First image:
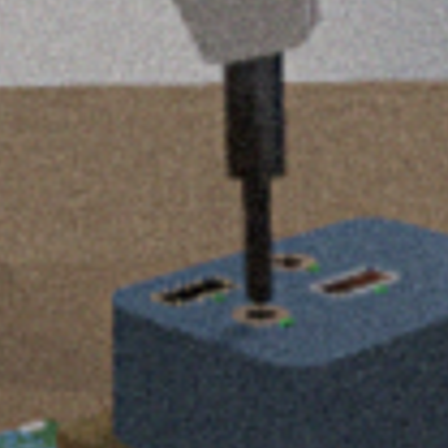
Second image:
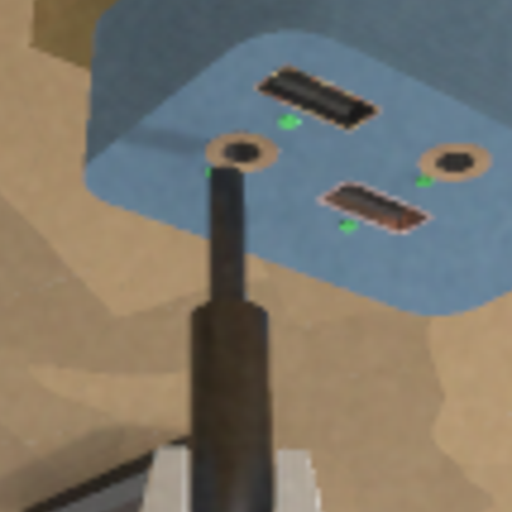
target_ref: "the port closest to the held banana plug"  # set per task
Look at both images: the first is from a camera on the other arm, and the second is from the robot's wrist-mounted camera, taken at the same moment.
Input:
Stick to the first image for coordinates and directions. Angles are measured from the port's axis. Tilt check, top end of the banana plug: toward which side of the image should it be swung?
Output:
Right
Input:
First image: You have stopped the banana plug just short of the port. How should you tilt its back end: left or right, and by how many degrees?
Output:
Right, 2°
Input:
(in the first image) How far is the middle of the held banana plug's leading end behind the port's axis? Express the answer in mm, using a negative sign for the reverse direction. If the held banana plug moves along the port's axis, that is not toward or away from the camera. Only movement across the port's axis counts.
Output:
-1.7
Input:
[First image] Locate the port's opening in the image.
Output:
(260, 314)
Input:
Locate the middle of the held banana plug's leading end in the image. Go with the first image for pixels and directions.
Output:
(259, 302)
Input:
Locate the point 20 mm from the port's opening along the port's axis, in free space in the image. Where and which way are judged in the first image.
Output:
(262, 175)
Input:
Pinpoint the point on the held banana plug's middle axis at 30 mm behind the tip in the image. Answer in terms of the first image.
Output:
(253, 86)
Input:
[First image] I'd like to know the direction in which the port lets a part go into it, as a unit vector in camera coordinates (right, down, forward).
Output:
[0.00, 0.96, 0.27]
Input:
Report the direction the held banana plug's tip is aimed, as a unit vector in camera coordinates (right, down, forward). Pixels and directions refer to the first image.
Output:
[0.04, 0.97, 0.23]
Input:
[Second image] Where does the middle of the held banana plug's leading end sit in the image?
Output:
(225, 171)
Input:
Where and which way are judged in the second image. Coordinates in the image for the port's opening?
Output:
(241, 152)
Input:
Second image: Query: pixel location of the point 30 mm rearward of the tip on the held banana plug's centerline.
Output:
(230, 426)
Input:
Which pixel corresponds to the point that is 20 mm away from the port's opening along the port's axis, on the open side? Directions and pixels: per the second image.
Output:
(240, 317)
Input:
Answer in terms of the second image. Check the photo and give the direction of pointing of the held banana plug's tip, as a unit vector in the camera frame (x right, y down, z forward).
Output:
[-0.01, -0.91, 0.42]
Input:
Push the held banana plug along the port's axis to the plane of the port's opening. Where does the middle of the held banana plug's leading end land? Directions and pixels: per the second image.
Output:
(226, 152)
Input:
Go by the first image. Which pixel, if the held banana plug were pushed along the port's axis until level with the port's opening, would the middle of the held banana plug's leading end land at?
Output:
(259, 318)
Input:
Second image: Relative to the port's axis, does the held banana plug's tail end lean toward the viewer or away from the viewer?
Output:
toward
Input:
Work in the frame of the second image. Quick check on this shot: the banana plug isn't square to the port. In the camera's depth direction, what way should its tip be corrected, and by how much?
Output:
Toward the camera, 3°
